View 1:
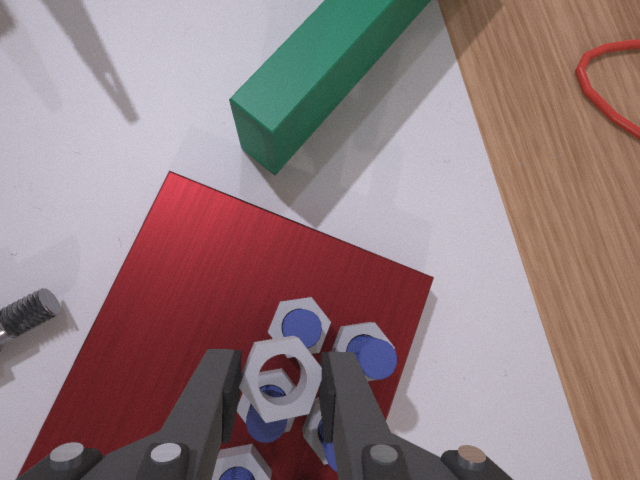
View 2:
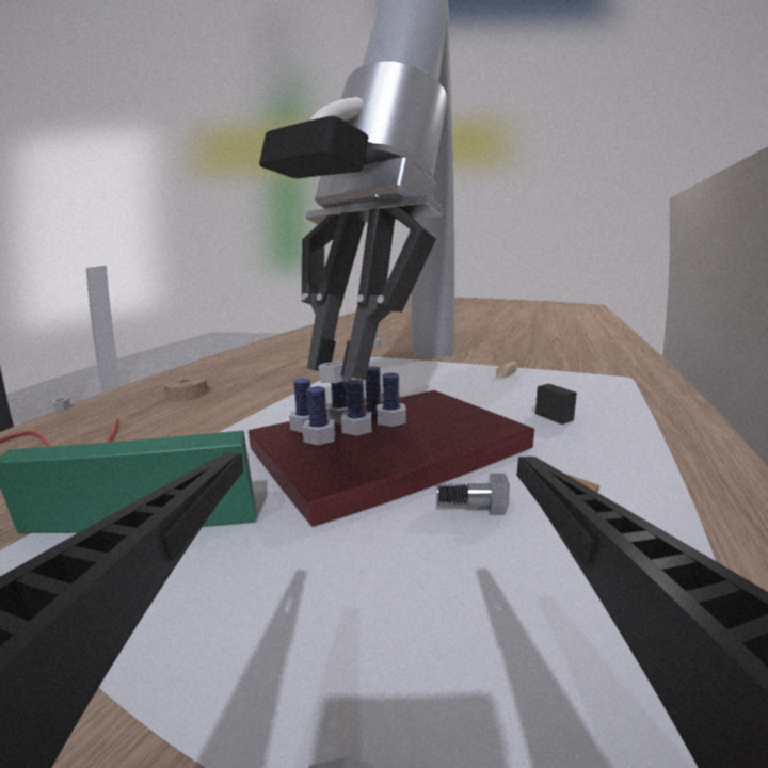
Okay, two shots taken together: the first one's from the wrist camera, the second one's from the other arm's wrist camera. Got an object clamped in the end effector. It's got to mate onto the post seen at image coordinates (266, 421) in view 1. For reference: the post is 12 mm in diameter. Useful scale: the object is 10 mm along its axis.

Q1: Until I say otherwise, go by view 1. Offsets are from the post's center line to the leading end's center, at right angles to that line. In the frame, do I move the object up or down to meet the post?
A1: down
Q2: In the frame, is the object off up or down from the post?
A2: up
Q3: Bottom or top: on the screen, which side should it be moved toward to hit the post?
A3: bottom
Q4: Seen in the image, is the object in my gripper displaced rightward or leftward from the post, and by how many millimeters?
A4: Rightward, 3.1 mm
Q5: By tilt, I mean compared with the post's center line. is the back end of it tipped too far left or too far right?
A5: right
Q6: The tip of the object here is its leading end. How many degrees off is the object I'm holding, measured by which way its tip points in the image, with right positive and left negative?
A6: -7°
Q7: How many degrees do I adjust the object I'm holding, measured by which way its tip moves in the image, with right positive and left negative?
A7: 7°
